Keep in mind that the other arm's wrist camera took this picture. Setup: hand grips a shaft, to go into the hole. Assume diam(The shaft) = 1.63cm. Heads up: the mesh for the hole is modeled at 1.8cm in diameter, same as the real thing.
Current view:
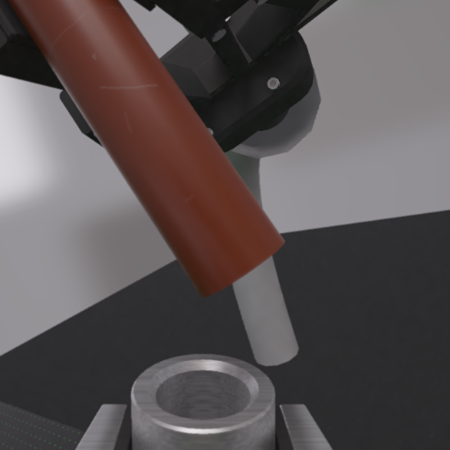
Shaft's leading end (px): (242, 268)
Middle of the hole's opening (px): (202, 386)
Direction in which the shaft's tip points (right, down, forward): [0.56, 0.82, -0.11]
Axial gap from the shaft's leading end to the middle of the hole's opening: 26 mm
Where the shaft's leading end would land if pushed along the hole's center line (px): (243, 419)
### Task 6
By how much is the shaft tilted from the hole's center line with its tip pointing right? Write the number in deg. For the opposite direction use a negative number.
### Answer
34
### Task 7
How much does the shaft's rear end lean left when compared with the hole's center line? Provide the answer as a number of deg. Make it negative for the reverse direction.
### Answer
34
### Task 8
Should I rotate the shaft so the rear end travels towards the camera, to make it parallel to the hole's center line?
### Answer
Yes
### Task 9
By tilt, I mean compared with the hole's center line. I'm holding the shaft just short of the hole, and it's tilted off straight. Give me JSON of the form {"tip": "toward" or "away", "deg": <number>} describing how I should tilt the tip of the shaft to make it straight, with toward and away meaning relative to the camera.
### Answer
{"tip": "away", "deg": 9}
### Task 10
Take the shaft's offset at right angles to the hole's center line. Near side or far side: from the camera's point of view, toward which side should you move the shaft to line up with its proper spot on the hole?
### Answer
Far side
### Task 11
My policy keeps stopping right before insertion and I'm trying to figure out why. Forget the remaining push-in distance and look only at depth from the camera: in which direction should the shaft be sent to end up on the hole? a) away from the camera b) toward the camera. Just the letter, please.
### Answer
a
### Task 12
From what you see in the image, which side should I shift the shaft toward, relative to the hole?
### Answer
The left
